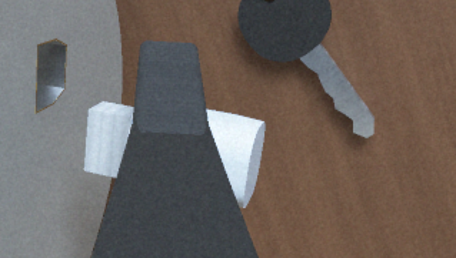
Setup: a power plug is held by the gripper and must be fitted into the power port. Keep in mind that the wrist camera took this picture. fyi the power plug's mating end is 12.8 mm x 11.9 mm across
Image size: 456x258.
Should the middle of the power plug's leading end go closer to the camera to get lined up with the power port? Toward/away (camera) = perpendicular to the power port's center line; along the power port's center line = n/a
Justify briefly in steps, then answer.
Leading end at (97,132), power port at (51,73)
Gap along the axis ≈ 11.0 mm
Pushed straight in, it lands at (49,122)
Its miss has a component of 6.4 px farther from the camera
Scale that way ≈ 2.12 px/mm
Offset = 6.4 / 2.12 = 3.0 mm
Final answer: Yes
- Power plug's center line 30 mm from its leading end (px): (241,161)
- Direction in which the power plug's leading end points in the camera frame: [-0.94, -0.19, 0.28]
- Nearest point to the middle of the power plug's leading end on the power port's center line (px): (101,82)
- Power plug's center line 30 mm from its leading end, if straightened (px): (241,161)
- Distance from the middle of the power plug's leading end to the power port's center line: 10.6 mm
